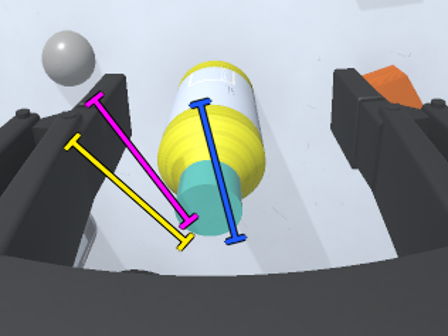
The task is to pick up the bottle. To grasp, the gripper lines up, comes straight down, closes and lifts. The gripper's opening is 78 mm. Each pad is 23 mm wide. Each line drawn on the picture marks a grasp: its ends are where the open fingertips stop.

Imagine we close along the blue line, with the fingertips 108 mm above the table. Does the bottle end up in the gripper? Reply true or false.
true
